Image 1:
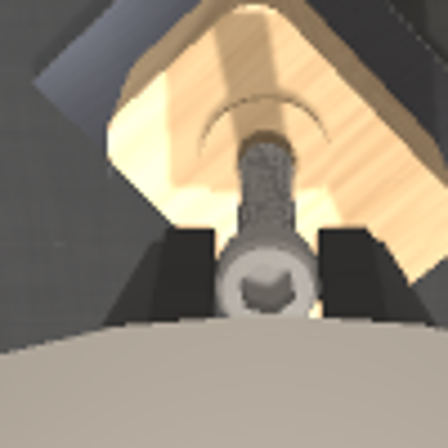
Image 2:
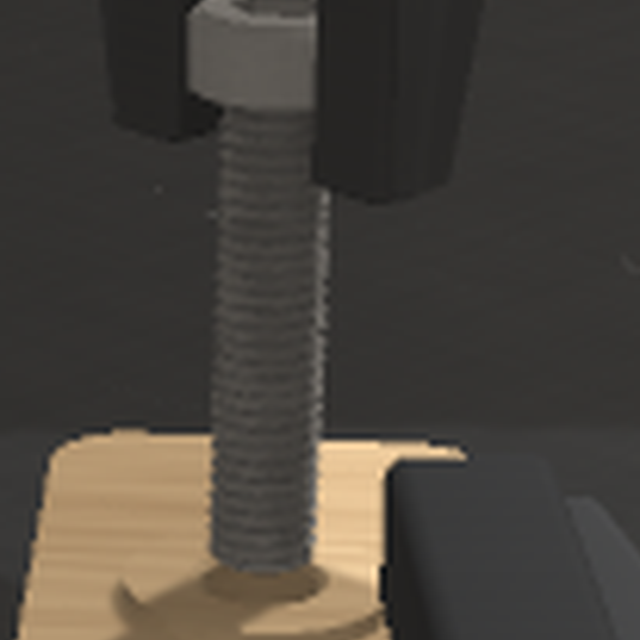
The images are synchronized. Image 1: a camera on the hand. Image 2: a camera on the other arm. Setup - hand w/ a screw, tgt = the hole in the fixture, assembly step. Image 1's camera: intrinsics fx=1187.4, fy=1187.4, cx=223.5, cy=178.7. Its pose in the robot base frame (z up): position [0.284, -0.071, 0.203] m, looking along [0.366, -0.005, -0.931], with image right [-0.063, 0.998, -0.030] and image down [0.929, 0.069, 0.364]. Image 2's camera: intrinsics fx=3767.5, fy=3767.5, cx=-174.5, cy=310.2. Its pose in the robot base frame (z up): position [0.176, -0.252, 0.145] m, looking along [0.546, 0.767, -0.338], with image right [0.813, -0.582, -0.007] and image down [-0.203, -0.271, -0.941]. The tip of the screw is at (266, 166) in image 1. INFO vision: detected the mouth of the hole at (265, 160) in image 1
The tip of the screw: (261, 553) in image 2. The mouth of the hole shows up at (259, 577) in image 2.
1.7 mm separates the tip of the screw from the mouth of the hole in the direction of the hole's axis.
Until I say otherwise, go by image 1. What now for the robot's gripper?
It's lined up and straight, so push it straight in.
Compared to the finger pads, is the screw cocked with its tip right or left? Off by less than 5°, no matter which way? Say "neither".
neither
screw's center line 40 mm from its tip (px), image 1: (267, 286)
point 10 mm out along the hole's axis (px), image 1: (265, 185)
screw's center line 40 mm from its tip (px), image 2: (279, 20)
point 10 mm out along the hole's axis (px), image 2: (263, 449)
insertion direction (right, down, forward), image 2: [0.01, 0.94, 0.34]
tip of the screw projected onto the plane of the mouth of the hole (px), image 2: (260, 575)
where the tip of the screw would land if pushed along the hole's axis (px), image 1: (266, 162)
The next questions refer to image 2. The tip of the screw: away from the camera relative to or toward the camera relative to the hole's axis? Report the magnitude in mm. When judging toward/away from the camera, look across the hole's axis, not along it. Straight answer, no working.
0 mm
